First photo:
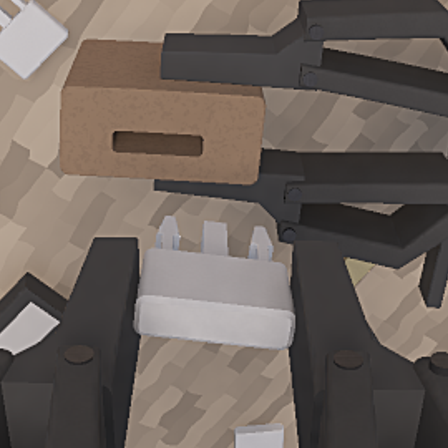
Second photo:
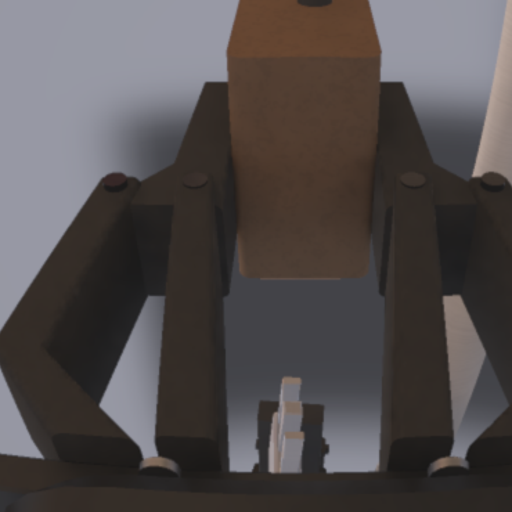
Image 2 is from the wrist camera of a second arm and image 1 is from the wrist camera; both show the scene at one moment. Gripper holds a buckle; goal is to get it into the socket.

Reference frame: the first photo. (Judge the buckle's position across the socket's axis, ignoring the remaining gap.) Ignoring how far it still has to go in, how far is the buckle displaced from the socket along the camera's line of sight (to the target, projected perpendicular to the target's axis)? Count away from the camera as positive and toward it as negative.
-5.0 mm
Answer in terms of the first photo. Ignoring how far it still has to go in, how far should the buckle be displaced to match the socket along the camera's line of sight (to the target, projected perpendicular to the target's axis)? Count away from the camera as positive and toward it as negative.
+5.0 mm
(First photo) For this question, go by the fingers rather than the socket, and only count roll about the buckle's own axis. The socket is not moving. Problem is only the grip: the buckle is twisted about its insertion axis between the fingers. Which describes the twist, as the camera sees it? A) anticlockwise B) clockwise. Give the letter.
B
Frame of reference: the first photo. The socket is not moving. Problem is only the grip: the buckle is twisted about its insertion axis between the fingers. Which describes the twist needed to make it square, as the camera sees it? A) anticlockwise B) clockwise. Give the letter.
A
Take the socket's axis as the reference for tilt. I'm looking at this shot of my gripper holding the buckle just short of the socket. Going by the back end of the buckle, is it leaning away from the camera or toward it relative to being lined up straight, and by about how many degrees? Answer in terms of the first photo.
Toward the camera, 5.6°
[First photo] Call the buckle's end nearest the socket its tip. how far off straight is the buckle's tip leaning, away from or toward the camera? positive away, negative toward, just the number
+5.6°
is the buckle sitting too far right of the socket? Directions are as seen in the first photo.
yes
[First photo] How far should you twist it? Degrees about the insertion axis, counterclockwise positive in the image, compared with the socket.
+2.7
